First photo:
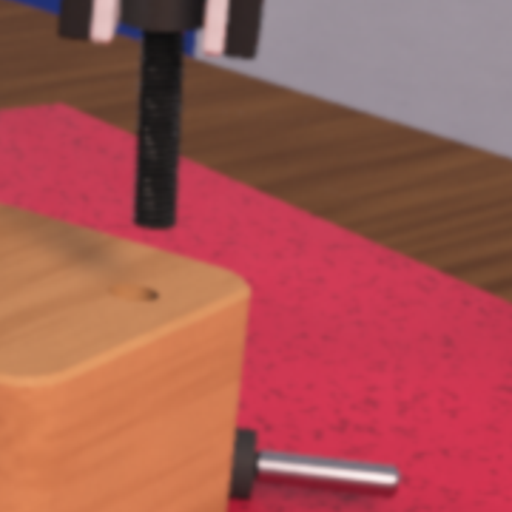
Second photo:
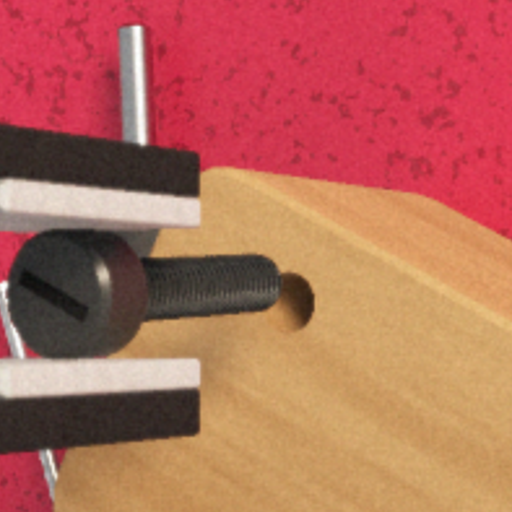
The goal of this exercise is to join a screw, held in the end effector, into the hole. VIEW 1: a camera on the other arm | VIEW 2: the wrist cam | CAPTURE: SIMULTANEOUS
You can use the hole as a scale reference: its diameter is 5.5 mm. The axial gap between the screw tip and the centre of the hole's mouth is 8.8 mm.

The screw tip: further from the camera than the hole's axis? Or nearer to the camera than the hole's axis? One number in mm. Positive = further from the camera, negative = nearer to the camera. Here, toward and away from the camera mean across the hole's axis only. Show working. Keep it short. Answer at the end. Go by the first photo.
The first photo: tip at (154, 224), hole at (133, 293)
The second photo: tip at (259, 282), hole at (288, 302)
Let g be the gap along the axis, d the offset away from the first photo's camera, and s the offset to the right in the first photo
s ≈ 1.5 mm
In the first photo it looks 7.5 mm out along the axis: 0.95 g + 0.33 d = 7.5
In the second photo it looks 2.5 mm out along the axis: 0.51 g + 0.86 d + 0.06 s = 2.5
Solving: g = 8.7 mm, d = -2.4 mm
Answer: -2.4

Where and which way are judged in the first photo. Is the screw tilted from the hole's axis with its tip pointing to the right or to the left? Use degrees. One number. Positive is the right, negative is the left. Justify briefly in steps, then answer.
Tip at (154, 224)
20 mm back along its center line: (162, 41)
If it were straight, that would be at (172, 43)
The difference has a component of 10.0 px to the left
At about 9.51 px/mm, that's 10.0 / 9.51 = 1.1 mm
Its back end leans asin(1.1 / 20) = 3° that way, so its tip points to the right
Answer: 3
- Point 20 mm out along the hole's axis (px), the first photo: (151, 115)
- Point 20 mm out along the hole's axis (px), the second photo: (158, 300)
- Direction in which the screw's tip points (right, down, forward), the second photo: [0.44, -0.05, 0.90]
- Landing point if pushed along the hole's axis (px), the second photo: (311, 284)
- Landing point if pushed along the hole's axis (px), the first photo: (146, 302)

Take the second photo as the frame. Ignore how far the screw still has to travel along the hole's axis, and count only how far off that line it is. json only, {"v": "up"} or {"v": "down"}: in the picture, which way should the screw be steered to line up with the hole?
{"v": "down"}

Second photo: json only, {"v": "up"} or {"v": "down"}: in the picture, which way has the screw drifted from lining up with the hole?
{"v": "up"}
